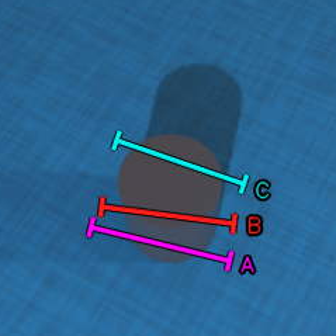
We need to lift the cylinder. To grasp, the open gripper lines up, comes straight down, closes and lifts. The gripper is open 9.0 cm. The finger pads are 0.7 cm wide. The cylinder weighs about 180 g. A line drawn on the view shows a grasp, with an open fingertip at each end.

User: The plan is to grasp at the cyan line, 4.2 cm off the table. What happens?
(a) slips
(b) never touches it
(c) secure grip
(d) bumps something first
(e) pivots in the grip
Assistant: a
